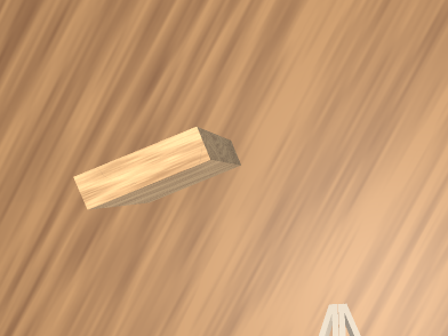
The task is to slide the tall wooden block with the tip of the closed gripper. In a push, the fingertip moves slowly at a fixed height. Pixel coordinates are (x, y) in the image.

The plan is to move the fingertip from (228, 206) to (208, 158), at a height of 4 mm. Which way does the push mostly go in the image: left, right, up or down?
up

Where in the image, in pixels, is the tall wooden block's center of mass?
(169, 170)

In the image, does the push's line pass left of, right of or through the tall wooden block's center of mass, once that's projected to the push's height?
Right of it

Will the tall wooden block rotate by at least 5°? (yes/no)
yes
